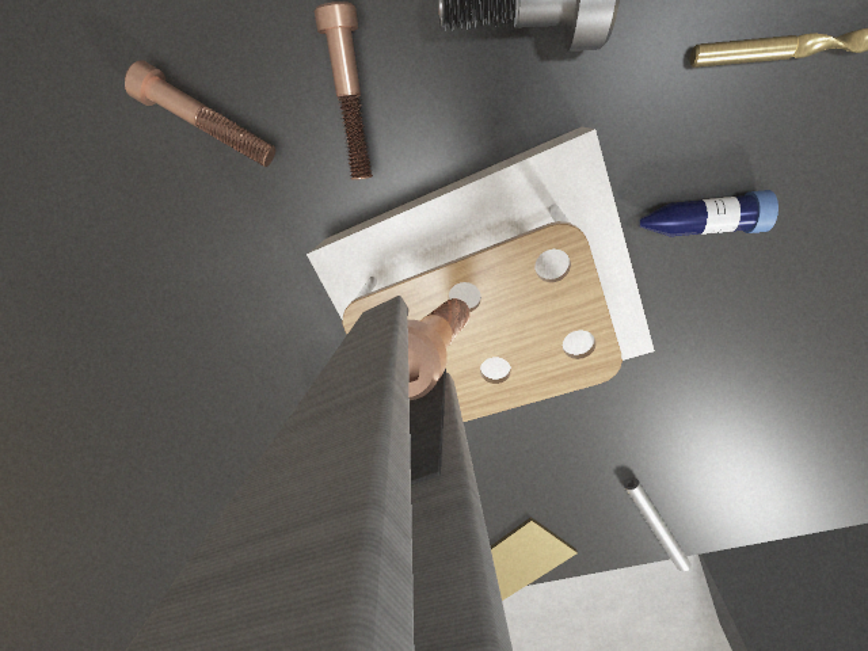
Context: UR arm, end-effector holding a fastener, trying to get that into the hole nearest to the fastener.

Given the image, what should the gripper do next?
Swing the fastener's rear end 8 degrees right and 13 degrees away from the camera, pivoting on its leading end. Move the fastener 3 mm right and 2 mm towards the camera. Then slide it straight in.
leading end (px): [455, 313]
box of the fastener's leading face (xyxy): [440, 298, 470, 327]
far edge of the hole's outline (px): [462, 312]
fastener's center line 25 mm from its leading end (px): [442, 325]
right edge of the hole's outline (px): [481, 299]
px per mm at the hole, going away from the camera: 2.3
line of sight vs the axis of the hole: 21 degrees
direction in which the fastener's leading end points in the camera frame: [0.24, -0.21, 0.95]
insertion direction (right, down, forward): [0.12, -0.44, 0.89]
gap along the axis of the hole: 13 mm
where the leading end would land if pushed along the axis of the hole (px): [457, 300]
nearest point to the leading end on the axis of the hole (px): [463, 310]
